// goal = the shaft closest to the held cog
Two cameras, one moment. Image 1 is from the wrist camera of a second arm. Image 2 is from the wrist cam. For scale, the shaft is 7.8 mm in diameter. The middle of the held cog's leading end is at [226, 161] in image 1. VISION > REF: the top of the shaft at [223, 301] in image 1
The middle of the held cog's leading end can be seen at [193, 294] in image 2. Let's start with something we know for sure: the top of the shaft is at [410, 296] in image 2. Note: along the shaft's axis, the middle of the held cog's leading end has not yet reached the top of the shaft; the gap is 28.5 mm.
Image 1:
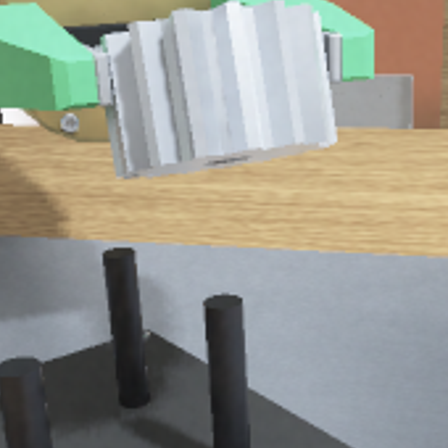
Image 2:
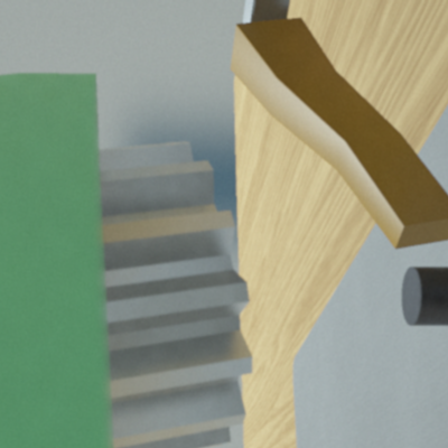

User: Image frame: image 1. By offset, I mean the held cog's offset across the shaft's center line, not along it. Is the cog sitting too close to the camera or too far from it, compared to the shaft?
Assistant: Too close
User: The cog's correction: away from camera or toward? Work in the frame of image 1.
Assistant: Away from the camera.
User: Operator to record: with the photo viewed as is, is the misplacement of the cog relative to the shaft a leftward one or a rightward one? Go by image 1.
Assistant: Rightward
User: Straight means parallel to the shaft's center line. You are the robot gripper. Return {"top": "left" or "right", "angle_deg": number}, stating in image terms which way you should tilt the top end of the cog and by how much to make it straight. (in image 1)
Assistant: {"top": "right", "angle_deg": 5}
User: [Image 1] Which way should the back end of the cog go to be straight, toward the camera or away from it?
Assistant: Toward the camera, by 16°.
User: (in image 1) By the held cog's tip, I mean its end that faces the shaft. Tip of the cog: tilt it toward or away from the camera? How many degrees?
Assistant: Away, 16°
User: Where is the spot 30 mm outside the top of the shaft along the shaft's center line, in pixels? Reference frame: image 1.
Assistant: [213, 151]
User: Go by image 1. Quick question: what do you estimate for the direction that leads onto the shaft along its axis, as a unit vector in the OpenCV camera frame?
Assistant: [0.05, 0.93, 0.36]
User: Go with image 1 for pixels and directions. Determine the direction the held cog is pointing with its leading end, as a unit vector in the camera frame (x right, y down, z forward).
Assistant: [0.15, 0.98, 0.09]
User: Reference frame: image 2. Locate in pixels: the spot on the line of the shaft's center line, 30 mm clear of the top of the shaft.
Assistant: [183, 294]
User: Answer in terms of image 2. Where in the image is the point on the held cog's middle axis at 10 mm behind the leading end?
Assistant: [122, 304]
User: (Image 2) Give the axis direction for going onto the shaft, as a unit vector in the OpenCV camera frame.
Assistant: [1.00, 0.01, 0.00]
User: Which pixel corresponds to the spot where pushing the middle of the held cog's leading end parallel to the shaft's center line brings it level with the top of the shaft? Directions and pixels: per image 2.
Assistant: [403, 296]
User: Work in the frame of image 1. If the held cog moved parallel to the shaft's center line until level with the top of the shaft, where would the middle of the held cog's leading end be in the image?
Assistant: [235, 304]
